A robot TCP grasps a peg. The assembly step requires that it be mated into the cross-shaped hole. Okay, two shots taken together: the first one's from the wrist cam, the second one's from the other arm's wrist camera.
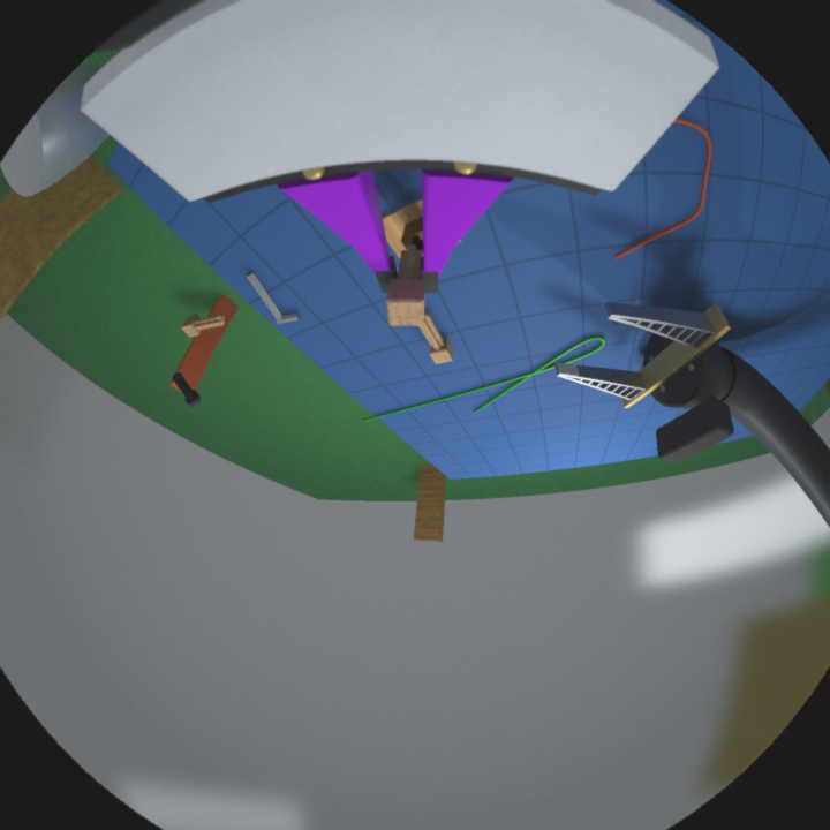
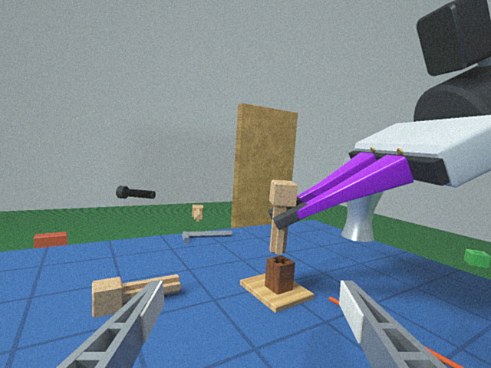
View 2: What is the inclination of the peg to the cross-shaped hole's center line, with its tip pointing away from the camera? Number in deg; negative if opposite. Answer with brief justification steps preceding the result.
If it were straight, the peg would be seen about 70° from end-on
It's seen about 68° from end-on
Its back end leans 70 - 68 = 2° toward the camera, so its tip points away from the camera
=> 2
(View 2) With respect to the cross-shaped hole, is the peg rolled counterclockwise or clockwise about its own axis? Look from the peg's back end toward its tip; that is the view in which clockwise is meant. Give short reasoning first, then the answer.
Across its tip, its midline runs from [270, 252] to [283, 252]
Matched to the cross-shaped hole, that would run from [272, 253] to [282, 251]
So it's rolled about 28° clockwise
=> clockwise
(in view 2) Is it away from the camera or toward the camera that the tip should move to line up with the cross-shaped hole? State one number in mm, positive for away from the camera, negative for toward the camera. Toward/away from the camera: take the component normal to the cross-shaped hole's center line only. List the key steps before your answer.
View 2: tip at [277, 252], cross-shaped hole at [280, 260]
View 1: tip at [412, 252], cross-shaped hole at [418, 245]
Let g be the gap along the axis, d the offset away from view 2's camera, and s the offset to the right in view 2
s ≈ -3.1 mm
In view 2 it looks 5.7 mm out along the axis: 0.93 g + 0.37 d = 5.7
In view 1 it looks -3.2 mm across the axis (right is positive): -0.99 d + 0.11 s = -3.2
Solving: g = 5.0 mm, d = 2.9 mm
=> -2.9
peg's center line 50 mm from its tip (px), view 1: [406, 308]
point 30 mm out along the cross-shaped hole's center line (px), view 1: [414, 273]
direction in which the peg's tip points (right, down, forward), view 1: [0.05, -0.88, 0.47]
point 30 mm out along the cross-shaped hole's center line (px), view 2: [284, 221]
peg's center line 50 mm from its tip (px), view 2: [283, 187]
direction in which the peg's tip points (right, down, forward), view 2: [-0.08, 0.98, 0.16]
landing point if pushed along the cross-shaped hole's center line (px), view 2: [276, 258]
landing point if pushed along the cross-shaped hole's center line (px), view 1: [412, 248]
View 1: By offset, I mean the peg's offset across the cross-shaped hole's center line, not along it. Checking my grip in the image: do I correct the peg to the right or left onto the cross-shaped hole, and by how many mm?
Right, 3.1 mm
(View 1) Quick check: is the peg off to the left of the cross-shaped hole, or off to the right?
It's off to the left.
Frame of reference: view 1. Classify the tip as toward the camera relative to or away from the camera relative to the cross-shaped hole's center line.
away
